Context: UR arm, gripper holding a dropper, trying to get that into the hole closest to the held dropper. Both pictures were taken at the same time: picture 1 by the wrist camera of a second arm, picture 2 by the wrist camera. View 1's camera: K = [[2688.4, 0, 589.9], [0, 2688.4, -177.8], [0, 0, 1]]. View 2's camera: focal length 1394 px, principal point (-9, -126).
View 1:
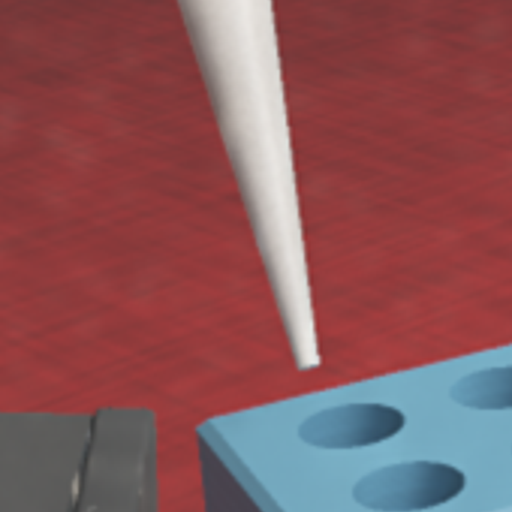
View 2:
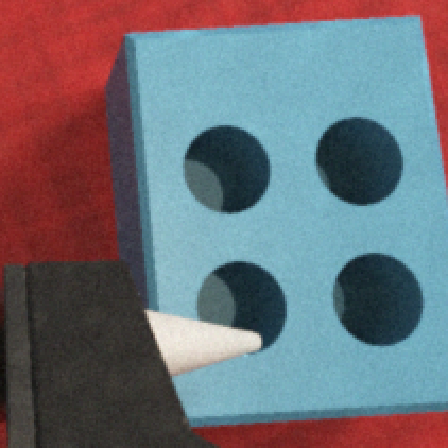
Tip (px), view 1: (308, 367)
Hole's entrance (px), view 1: (351, 425)
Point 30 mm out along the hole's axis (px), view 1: (324, 156)
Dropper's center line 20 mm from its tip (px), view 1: (267, 186)
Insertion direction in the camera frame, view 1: [0.08, 0.98, 0.20]
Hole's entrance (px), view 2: (241, 307)
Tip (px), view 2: (253, 342)
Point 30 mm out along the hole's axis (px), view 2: (284, 307)
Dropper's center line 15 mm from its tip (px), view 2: (198, 344)
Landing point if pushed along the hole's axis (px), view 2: (243, 340)
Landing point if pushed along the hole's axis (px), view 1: (315, 433)
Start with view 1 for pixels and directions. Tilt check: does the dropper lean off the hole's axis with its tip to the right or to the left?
Right
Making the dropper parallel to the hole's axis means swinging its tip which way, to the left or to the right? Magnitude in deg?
Left, 7°
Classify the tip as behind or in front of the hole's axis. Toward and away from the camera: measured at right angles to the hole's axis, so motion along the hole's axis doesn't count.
In front
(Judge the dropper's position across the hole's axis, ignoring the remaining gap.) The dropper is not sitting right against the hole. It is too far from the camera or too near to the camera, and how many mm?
Too near to the camera, by 1.0 mm.
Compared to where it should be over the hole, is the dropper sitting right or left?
left
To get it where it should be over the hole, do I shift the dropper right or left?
right
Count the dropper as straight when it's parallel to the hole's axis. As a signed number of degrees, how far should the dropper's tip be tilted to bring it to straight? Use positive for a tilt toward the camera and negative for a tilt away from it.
-32°
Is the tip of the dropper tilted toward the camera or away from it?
toward
